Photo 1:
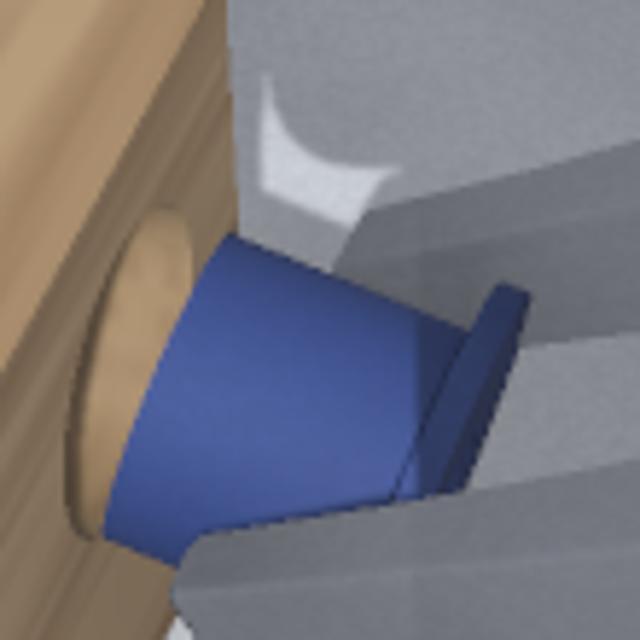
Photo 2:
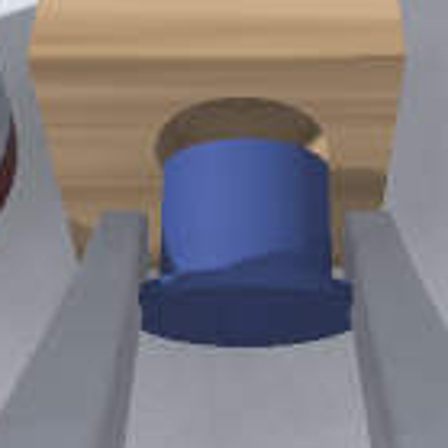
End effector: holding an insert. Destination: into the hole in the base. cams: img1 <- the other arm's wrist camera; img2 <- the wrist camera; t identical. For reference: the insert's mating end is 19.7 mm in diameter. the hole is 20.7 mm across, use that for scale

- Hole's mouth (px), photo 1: (128, 371)
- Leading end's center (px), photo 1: (169, 386)
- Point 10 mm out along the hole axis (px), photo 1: (286, 410)
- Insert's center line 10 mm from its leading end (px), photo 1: (323, 449)
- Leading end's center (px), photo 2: (245, 173)
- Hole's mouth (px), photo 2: (241, 152)
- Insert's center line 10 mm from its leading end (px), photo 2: (245, 253)
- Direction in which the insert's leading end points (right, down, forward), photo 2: [-0.02, -0.82, 0.57]
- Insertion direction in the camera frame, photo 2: [-0.03, -0.68, 0.73]
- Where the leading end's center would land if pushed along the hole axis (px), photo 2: (245, 157)
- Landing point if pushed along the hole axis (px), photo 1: (132, 377)

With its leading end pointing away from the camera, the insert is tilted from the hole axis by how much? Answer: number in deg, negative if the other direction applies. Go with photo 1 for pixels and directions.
-9.7

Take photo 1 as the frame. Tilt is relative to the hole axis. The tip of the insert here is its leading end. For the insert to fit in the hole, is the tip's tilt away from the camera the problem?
No

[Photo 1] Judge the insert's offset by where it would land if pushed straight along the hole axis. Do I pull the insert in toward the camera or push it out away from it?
Pull it in toward the camera, 1.1 mm.

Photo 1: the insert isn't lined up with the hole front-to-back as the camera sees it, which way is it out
back, away from the camera

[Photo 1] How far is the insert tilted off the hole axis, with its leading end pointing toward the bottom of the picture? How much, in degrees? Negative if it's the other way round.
-8.5

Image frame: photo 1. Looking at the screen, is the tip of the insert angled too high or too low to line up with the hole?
Too high

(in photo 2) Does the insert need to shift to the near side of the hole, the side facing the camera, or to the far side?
near

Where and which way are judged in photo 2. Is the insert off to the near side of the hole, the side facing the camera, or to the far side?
far
